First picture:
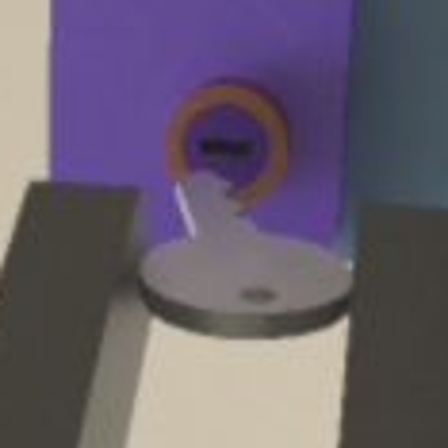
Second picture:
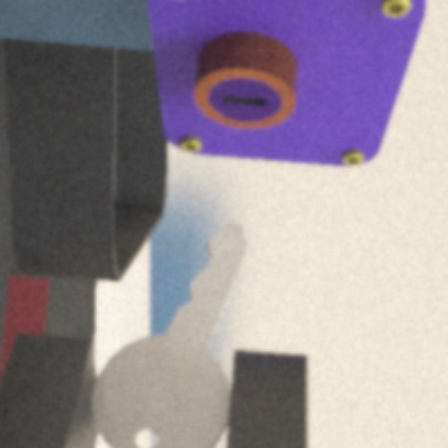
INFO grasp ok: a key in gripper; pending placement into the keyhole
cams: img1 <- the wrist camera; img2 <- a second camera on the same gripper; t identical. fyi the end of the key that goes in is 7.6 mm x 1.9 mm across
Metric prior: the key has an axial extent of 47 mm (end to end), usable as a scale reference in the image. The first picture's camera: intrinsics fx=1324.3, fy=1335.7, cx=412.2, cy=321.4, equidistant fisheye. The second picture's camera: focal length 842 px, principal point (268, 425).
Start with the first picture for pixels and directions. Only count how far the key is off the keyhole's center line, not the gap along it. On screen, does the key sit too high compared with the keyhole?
Yes

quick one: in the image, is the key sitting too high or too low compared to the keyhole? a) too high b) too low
a

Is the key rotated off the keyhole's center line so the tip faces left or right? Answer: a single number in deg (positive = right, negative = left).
-16

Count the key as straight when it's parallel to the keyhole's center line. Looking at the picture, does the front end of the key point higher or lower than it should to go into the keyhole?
higher

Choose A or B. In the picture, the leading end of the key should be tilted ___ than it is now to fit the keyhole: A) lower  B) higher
A

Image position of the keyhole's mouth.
(225, 147)

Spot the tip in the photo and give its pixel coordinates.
(203, 179)

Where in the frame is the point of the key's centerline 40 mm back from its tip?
(253, 299)

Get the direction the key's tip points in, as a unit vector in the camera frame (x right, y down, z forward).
[-0.27, -0.41, 0.87]

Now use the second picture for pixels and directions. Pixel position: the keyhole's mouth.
(245, 100)

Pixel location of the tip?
(234, 225)

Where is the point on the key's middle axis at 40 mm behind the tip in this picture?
(152, 426)

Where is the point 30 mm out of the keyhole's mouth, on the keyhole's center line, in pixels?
(233, 252)

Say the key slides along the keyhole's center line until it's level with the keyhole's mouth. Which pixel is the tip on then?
(243, 104)

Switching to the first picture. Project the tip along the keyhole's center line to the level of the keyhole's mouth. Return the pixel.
(226, 140)

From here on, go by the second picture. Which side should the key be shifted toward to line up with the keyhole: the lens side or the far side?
the lens side

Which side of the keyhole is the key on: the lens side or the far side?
the far side
